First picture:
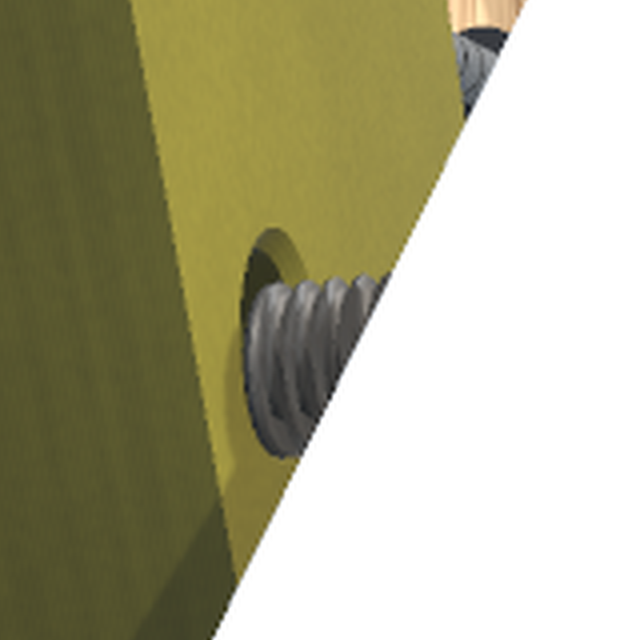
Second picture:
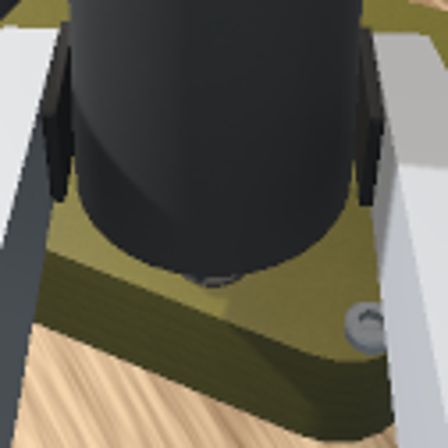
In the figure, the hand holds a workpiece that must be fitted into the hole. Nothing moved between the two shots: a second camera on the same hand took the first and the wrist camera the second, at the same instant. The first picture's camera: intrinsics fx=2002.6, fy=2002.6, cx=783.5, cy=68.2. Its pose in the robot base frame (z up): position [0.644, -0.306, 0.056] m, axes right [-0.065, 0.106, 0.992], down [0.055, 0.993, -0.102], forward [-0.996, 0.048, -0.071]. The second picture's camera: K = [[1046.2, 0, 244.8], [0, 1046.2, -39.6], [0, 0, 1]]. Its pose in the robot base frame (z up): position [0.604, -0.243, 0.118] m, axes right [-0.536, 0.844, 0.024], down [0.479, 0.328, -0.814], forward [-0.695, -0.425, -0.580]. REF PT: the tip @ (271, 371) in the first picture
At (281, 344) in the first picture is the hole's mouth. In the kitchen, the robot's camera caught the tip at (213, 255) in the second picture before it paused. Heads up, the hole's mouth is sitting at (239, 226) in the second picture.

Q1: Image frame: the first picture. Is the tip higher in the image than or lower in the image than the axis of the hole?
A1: Lower
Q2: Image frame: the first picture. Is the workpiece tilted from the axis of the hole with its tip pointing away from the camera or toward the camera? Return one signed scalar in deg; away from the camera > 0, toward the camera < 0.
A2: 0
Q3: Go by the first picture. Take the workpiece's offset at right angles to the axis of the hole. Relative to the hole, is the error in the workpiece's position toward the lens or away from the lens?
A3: Toward the lens
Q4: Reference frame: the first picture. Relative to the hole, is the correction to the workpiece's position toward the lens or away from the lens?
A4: Away from the lens
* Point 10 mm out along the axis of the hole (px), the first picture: (449, 328)
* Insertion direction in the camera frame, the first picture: [-0.99, 0.10, 0.07]
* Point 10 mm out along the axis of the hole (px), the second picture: (241, 169)
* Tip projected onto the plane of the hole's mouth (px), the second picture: (213, 263)
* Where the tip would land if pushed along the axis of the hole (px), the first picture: (246, 374)
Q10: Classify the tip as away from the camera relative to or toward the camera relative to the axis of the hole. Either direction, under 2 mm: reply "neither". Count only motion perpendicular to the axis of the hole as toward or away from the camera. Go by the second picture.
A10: Toward
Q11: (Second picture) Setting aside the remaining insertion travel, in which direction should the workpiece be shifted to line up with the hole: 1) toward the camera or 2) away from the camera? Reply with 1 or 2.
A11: 2
